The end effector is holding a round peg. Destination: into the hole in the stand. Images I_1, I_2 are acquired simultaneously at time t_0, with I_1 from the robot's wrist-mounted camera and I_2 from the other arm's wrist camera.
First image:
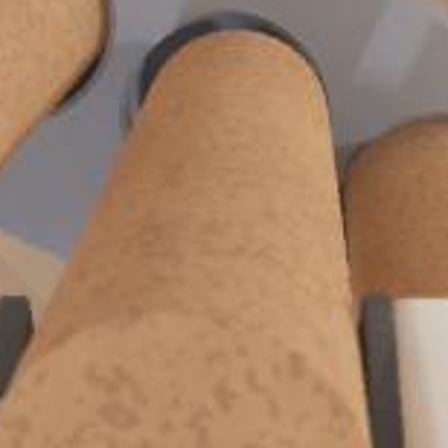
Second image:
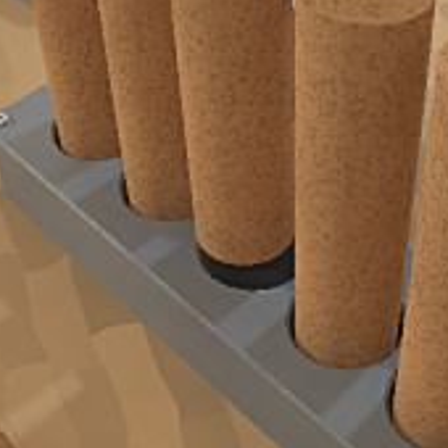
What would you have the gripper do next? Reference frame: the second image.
Shift the round peg 2.2 mm to the right. Then guide it straight in.
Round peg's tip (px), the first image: (236, 123)
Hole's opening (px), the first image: (224, 118)
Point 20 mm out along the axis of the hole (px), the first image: (216, 147)
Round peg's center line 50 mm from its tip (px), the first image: (221, 212)
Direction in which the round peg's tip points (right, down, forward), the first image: [0.06, -0.33, 0.94]
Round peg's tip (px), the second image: (245, 227)
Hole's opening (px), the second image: (254, 246)
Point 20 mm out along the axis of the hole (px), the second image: (252, 193)
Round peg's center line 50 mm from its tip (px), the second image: (236, 75)
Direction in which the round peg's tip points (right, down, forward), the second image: [0.02, 0.59, 0.81]
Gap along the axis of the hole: 7.3 mm
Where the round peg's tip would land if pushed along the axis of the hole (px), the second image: (246, 246)
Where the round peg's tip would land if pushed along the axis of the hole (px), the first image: (238, 113)
